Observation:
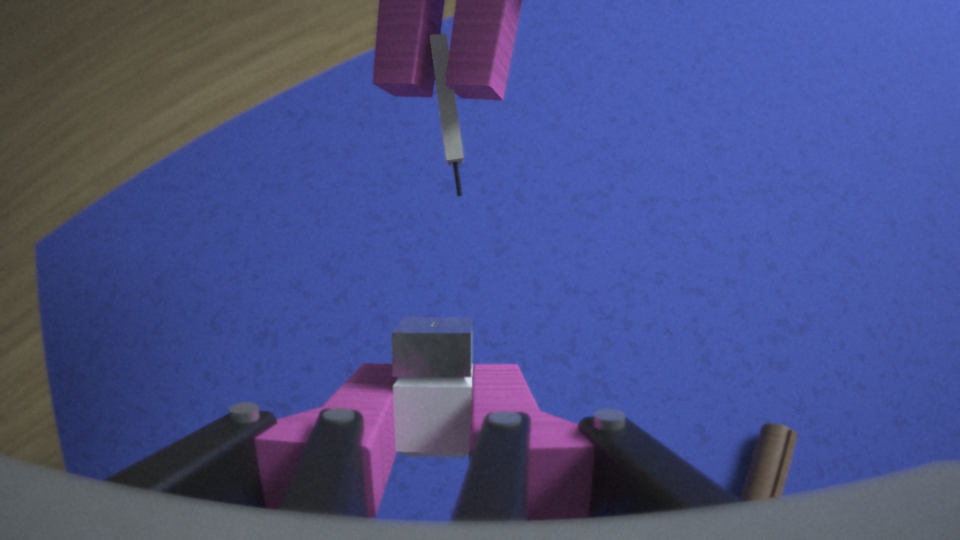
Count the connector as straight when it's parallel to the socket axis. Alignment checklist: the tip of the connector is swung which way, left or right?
right
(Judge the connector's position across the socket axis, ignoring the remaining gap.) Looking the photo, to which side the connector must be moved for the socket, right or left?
Left
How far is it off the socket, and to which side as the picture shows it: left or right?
4.9 mm to the right
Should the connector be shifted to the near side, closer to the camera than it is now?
Yes
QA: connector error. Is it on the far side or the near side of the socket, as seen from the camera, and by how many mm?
Far side, 11.8 mm
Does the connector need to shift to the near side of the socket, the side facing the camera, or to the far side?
near
